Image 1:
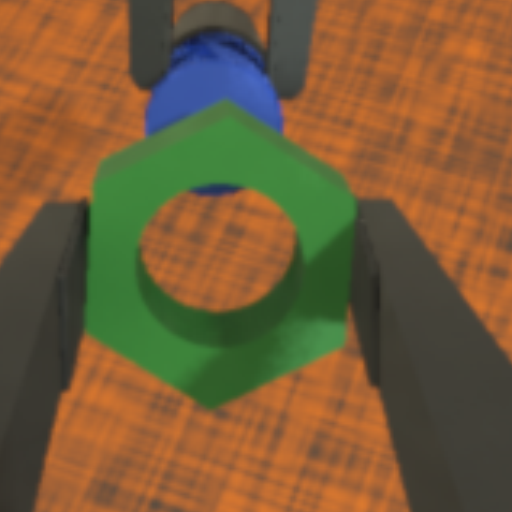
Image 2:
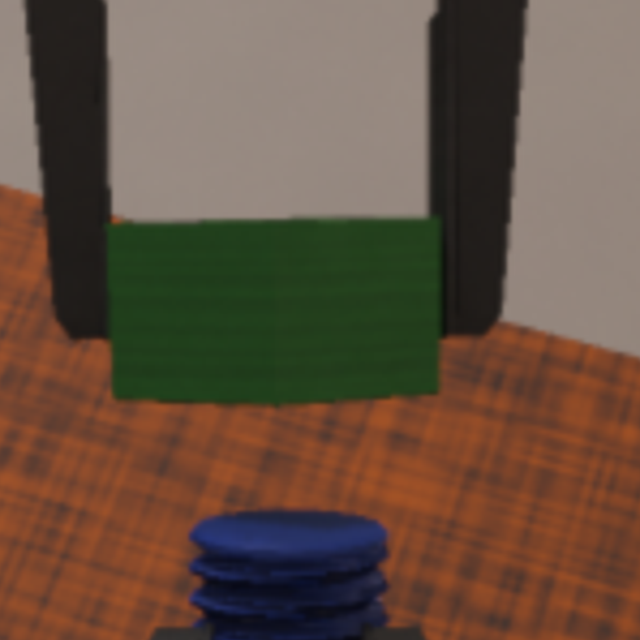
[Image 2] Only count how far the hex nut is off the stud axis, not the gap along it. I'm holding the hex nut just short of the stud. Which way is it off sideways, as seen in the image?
Left.

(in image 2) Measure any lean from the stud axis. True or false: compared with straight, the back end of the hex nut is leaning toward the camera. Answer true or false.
false

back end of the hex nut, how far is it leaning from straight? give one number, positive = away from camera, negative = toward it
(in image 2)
+2°

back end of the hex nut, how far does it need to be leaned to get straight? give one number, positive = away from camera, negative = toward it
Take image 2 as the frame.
-2°

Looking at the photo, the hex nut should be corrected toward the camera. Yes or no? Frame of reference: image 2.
Yes

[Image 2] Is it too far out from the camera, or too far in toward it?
Too far out from the camera, 10.2 mm.

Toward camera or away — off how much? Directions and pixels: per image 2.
10.2 mm away from the camera.
